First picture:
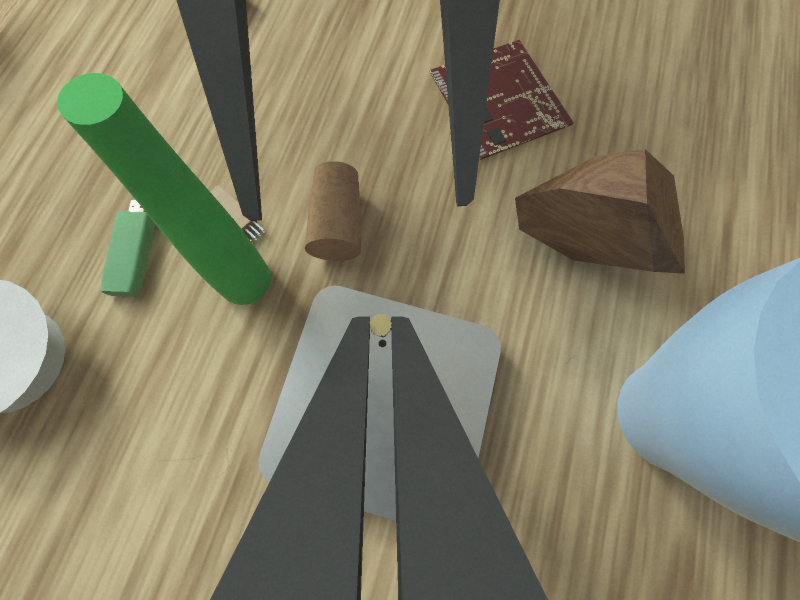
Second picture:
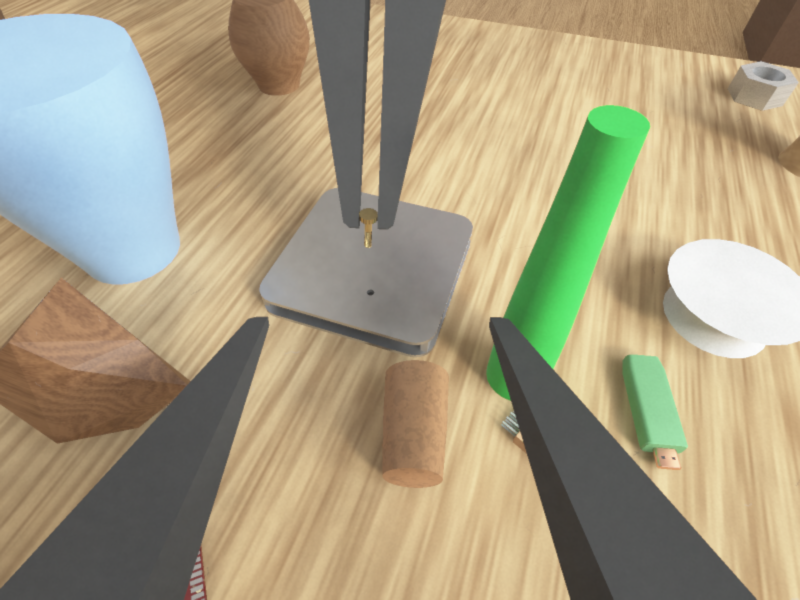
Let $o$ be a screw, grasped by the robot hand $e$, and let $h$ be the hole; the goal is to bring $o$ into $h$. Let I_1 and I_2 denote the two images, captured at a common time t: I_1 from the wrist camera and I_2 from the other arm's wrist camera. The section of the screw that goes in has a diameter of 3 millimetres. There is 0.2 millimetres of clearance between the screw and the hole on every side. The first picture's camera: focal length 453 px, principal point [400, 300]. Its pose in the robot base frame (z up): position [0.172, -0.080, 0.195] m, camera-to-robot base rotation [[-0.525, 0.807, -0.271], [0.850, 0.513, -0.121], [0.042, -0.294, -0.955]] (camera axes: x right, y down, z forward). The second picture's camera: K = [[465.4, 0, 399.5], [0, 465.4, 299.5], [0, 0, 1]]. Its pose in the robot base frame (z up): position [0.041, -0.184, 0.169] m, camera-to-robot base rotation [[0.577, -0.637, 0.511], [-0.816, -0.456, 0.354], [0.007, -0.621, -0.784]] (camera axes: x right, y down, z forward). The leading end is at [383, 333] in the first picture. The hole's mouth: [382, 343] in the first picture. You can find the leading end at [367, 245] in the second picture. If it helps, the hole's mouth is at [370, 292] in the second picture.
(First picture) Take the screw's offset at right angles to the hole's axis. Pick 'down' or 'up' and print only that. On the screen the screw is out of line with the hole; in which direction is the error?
down
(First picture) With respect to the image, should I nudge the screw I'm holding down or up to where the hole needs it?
up
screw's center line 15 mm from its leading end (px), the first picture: [380, 325]
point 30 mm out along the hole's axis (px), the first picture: [382, 325]
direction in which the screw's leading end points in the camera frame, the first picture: [0.02, 0.25, 0.97]
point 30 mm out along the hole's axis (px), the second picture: [367, 243]
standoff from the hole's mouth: 26.9 mm
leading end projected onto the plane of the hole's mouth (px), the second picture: [370, 289]
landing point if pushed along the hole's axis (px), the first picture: [382, 348]
